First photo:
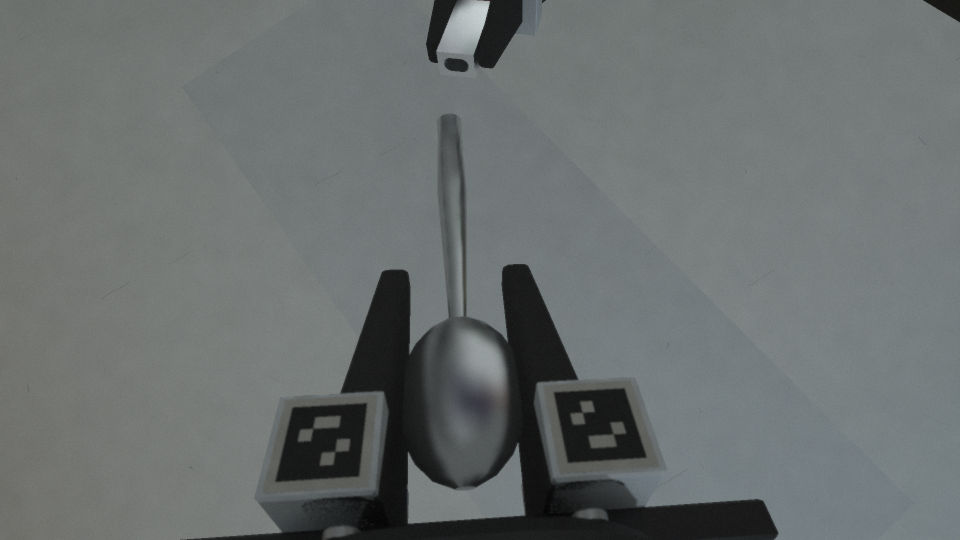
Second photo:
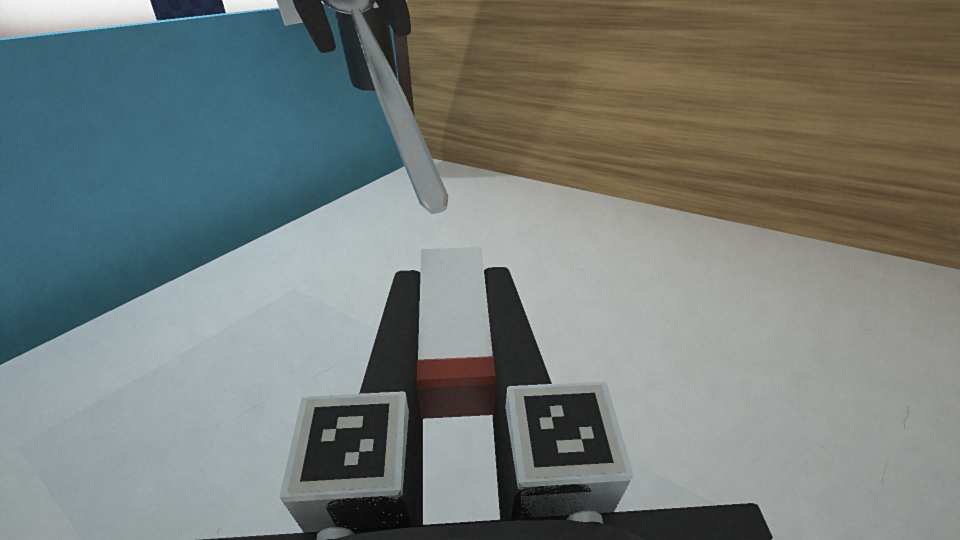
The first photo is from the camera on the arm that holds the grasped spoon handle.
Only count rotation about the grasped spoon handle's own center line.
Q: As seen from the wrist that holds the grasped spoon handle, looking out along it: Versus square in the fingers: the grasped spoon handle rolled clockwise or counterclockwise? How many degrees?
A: counterclockwise, 5 degrees

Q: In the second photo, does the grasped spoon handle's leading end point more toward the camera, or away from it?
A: toward

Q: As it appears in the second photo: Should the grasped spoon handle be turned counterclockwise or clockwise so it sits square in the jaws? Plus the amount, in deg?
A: counterclockwise, 5 degrees
